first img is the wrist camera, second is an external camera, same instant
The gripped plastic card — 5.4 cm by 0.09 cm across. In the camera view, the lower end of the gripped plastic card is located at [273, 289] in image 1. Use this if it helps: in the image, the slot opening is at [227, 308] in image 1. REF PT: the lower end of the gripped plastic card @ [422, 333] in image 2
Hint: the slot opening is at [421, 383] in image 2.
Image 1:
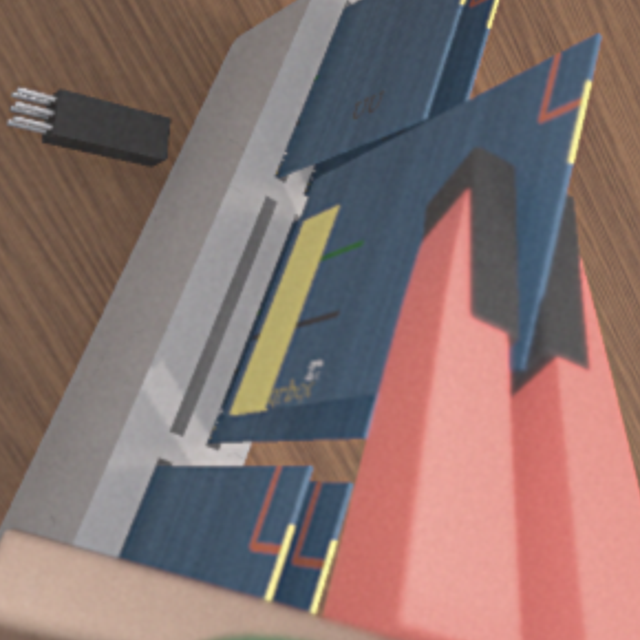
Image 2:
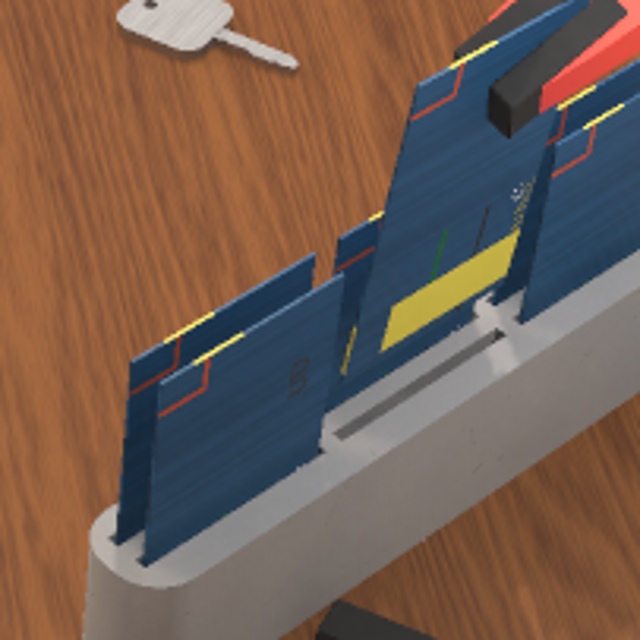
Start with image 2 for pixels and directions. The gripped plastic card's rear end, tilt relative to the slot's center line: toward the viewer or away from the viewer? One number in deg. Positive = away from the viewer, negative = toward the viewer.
-2.9

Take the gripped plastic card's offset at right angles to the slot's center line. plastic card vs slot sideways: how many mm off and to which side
2 mm, left

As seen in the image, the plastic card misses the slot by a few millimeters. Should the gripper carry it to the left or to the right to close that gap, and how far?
To the right, 2 mm

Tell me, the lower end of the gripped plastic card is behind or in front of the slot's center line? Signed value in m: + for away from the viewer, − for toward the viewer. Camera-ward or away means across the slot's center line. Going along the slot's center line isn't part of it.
-0.002

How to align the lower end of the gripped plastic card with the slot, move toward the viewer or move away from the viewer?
away

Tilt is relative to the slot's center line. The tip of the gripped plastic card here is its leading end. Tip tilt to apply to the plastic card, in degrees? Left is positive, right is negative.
-4.3°

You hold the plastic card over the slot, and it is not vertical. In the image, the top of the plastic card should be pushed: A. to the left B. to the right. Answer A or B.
A
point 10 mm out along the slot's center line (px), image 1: [251, 302]
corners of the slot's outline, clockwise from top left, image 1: [266, 195], [277, 202], [183, 437], [169, 431]
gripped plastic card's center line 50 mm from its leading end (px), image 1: [413, 239]
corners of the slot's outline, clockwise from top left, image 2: [332, 433], [496, 327], [507, 334], [342, 441]
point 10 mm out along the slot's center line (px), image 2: [427, 350]
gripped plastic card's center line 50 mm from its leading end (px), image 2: [469, 167]
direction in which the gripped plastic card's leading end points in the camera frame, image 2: [-0.15, 0.63, 0.77]
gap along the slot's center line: 0.016 m
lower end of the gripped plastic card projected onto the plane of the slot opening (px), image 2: [413, 386]
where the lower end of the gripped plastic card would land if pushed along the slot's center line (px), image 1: [233, 299]
